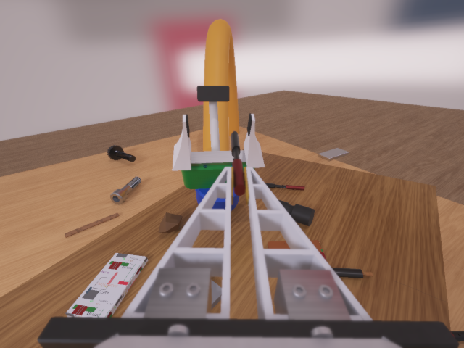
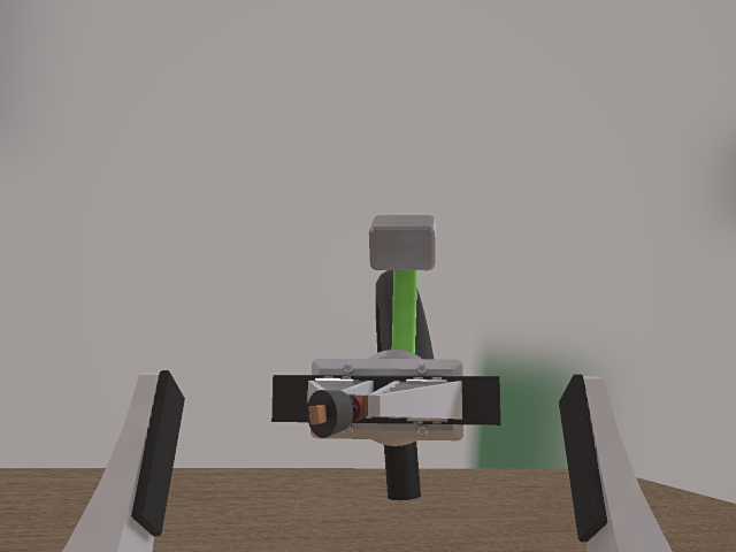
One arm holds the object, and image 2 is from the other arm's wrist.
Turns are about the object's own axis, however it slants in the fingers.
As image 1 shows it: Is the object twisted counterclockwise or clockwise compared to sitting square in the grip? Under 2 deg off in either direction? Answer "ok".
Clockwise
